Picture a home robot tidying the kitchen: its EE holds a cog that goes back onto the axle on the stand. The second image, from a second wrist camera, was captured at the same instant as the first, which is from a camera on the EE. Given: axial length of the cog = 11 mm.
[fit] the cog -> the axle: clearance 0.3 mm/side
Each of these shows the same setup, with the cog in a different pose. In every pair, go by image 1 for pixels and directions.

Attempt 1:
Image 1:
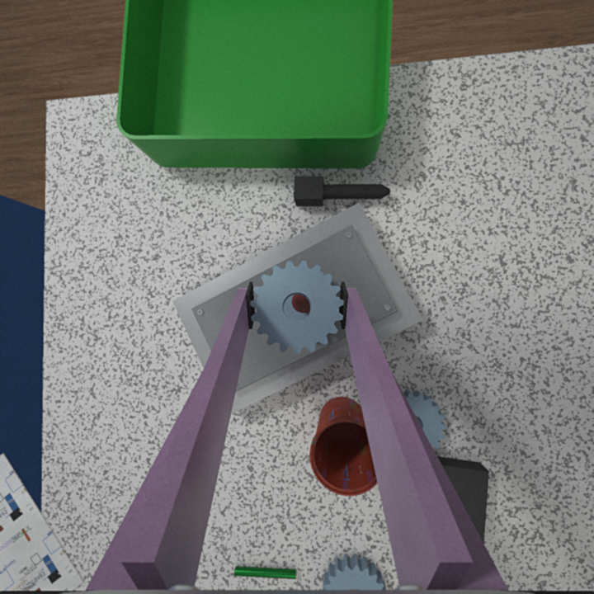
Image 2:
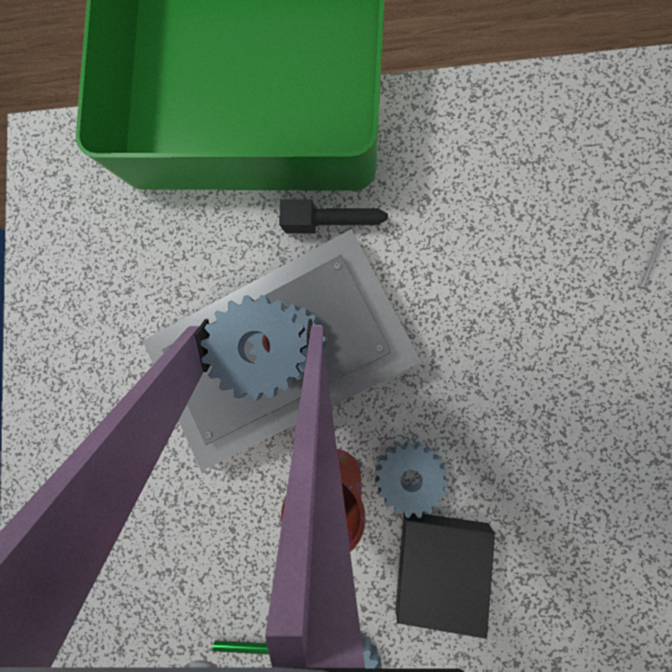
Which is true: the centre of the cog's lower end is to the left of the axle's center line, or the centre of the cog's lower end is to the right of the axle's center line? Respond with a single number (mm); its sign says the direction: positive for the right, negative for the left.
-1.6
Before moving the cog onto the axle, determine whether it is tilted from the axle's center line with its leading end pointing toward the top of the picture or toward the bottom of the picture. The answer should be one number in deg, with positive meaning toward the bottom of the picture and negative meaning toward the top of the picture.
3
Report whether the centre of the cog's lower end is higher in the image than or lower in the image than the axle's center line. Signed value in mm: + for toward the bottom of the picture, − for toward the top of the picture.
4.0
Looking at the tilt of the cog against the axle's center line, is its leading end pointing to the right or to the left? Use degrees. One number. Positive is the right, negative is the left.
-6

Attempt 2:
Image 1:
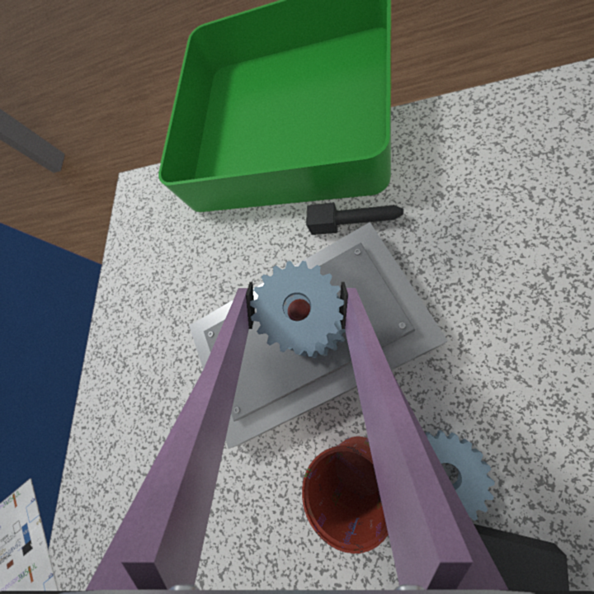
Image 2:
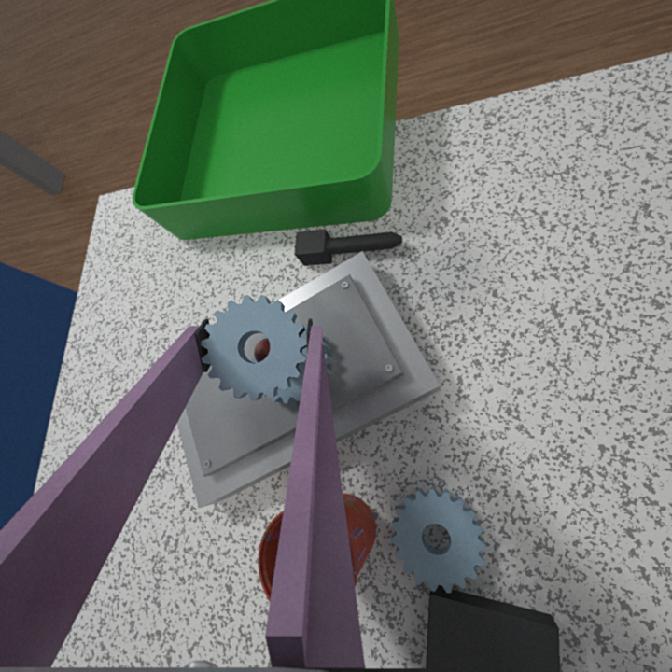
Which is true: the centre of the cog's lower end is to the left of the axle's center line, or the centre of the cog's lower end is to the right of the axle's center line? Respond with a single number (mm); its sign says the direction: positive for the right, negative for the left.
1.9
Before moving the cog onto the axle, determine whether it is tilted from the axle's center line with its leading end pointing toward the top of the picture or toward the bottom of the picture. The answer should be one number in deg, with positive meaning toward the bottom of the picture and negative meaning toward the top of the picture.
-11
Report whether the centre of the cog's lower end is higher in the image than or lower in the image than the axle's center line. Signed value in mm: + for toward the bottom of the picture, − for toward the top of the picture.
1.0
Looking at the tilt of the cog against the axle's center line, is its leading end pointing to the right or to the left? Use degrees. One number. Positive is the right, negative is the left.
-17

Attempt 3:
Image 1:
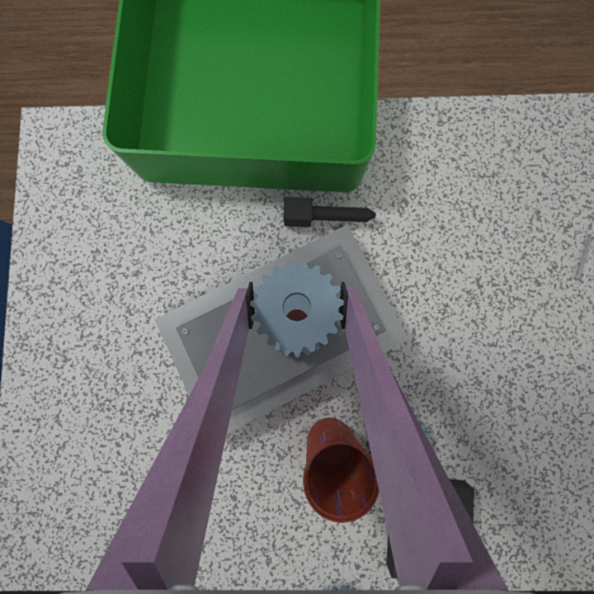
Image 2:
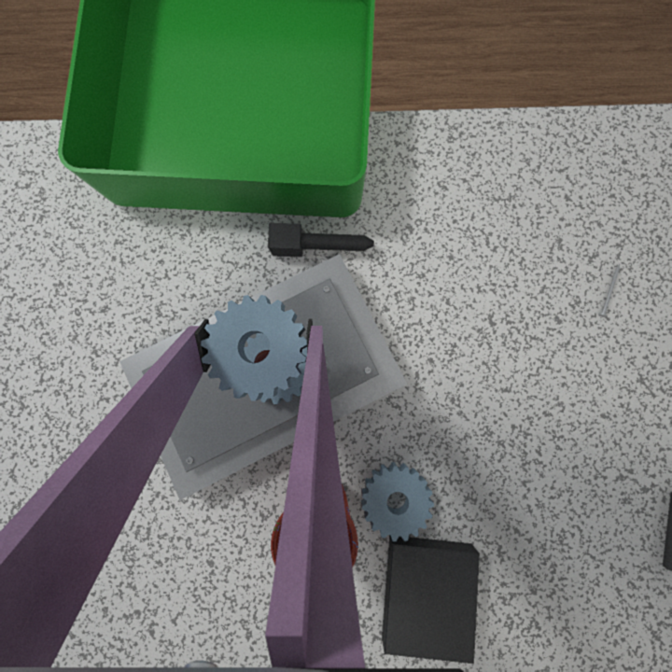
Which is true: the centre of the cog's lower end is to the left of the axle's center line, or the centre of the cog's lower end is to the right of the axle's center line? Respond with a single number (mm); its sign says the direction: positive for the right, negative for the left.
0.1
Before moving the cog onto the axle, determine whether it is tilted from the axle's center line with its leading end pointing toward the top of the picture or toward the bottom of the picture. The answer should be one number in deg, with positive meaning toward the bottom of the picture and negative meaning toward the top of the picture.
-1
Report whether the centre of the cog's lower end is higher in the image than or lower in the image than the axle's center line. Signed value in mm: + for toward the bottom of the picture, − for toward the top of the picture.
-6.1
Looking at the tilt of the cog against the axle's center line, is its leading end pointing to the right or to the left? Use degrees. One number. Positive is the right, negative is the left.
0

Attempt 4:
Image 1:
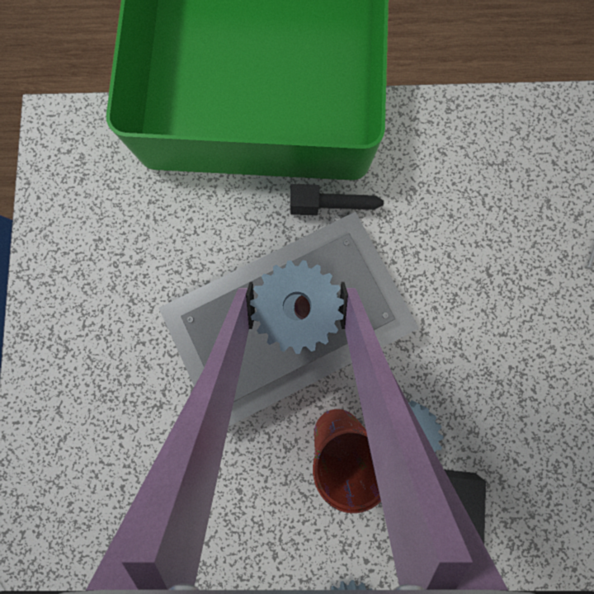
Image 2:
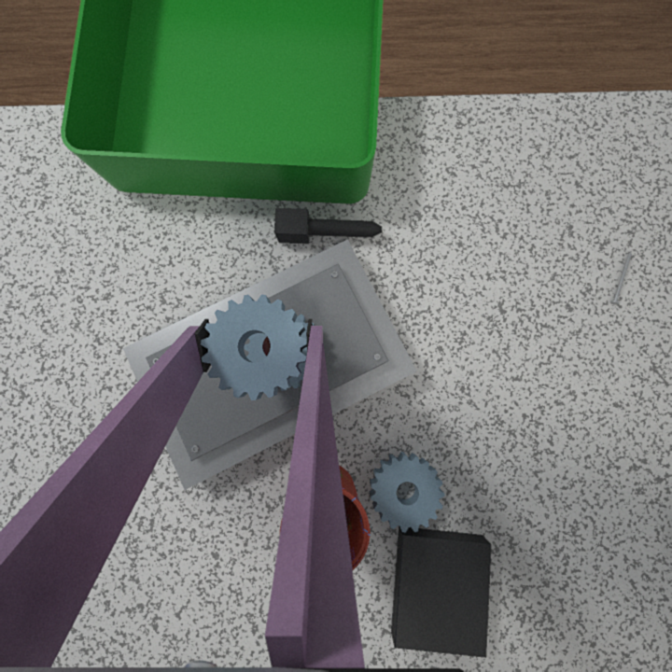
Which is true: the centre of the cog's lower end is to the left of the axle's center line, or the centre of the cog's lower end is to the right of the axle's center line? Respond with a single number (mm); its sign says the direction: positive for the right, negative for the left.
-5.2
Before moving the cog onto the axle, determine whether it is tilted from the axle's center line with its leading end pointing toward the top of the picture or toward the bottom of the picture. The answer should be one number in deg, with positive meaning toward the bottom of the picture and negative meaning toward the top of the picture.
0
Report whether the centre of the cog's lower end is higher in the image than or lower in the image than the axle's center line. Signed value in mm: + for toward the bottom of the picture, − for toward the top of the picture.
2.0
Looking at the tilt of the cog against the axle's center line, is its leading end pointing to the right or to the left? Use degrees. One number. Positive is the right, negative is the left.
-1

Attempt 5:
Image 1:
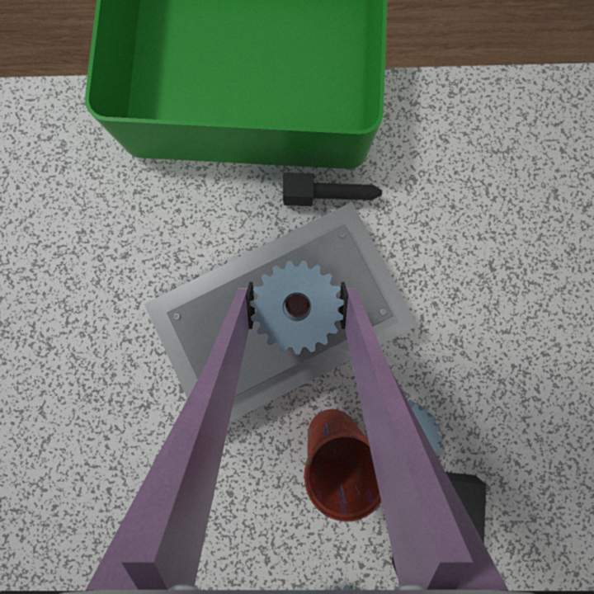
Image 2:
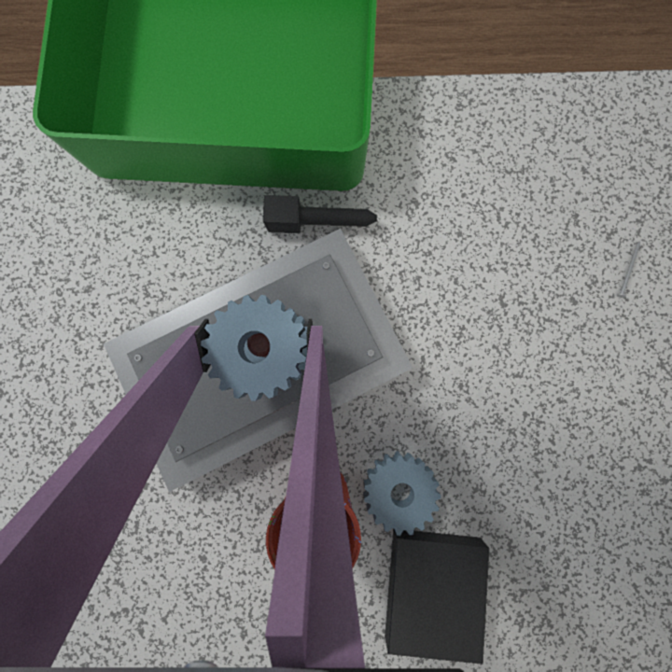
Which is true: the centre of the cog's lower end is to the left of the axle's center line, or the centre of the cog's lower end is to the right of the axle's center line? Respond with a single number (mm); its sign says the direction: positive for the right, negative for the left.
-0.3
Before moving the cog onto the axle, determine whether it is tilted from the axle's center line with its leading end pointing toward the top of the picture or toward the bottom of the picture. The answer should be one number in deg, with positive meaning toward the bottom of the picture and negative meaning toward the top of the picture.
0
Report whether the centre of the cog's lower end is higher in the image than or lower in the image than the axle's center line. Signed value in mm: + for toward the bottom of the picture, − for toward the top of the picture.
2.9
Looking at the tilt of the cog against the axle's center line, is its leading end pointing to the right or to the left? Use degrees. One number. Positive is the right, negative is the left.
0
